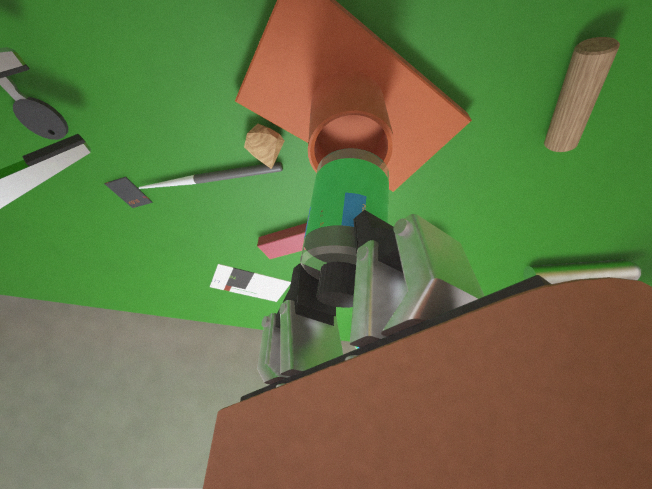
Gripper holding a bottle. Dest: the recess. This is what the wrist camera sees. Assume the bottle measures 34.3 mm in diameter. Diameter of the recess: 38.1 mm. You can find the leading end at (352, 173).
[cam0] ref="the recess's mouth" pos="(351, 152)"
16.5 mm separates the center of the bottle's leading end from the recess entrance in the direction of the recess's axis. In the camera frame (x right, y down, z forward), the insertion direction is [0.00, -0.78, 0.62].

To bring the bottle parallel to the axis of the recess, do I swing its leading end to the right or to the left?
Left
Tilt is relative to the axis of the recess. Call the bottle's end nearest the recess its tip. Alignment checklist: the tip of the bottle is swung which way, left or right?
right
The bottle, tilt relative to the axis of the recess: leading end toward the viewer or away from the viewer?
Toward
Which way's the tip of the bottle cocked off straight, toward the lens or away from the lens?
Toward
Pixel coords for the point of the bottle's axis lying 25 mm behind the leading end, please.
(348, 215)
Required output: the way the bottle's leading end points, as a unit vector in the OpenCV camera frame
[0.13, -0.87, 0.48]
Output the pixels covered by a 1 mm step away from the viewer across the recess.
1.7
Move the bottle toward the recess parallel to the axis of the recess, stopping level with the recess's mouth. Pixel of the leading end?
(351, 152)
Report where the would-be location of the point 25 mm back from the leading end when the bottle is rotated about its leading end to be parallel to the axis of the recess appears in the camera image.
(356, 210)
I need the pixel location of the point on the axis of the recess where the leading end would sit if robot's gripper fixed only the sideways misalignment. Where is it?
(352, 173)
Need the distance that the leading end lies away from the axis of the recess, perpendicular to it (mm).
0.0 mm
